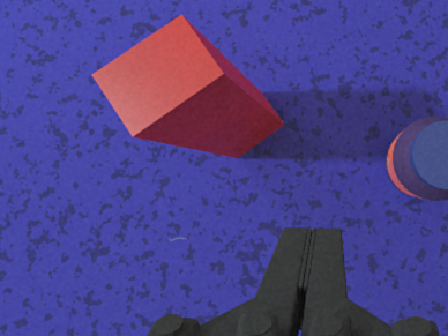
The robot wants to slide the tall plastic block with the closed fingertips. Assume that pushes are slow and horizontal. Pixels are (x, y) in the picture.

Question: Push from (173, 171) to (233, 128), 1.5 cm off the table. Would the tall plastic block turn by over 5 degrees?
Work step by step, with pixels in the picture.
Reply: In the picture, it goes mostly right.
The center of mass is at (217, 107). Projected to the push's height, it's at (243, 121).
The push's line passes through the center of mass.
Pushing right, through the center of mass, slides it with almost no turn.
Answer: No
